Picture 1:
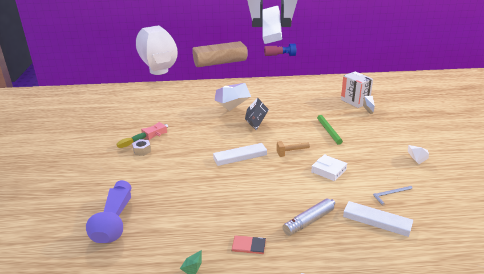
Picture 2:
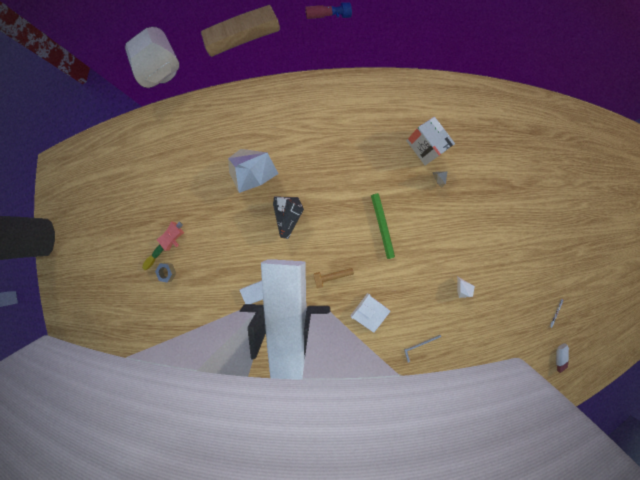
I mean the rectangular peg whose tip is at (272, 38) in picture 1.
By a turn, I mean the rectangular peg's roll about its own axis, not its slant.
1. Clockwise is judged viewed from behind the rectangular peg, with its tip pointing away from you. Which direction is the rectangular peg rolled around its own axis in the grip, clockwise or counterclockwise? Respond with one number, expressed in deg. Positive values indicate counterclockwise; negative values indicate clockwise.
-15.3

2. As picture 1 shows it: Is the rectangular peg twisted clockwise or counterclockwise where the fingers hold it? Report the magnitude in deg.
counterclockwise, 15.3°

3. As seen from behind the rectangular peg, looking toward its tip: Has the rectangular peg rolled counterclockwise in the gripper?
no
